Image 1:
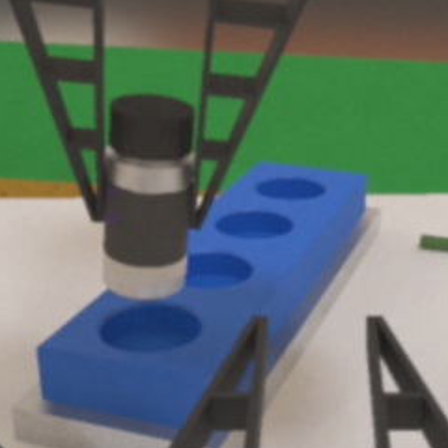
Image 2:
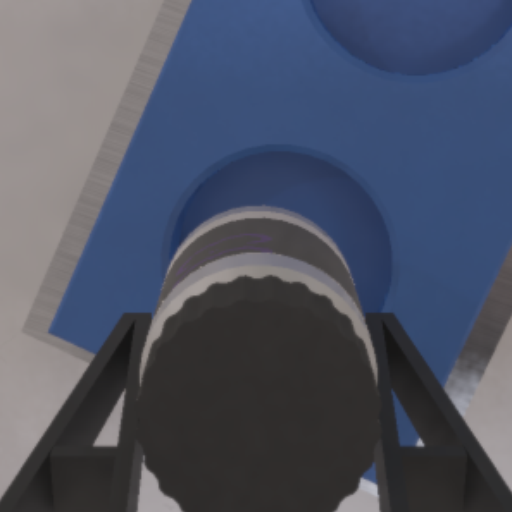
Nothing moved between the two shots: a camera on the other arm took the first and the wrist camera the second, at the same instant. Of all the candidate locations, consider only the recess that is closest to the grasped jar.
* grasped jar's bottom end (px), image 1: (143,283)
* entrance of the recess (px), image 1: (151,325)
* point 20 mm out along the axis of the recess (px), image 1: (148,269)
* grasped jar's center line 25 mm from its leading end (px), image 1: (147,211)
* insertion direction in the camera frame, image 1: [-0.03, 0.91, 0.42]
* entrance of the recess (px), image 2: (279,263)
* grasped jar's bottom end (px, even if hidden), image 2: (258,296)
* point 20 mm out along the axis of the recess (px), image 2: (266,283)
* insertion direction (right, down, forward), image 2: [0.10, -0.11, 0.99]
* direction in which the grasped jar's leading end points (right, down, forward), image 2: [0.00, -0.16, 0.99]
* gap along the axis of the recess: 16.2 mm
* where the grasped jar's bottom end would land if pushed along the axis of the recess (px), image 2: (269,279)
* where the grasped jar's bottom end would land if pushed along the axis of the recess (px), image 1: (146,328)
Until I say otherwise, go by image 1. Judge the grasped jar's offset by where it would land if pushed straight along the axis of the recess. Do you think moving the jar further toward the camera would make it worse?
Yes
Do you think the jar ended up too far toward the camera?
Yes
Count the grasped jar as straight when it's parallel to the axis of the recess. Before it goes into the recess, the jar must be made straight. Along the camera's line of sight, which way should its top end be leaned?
Away from the camera
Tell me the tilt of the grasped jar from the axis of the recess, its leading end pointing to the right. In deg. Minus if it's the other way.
-5
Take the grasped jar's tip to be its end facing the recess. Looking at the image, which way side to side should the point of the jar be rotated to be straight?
Right
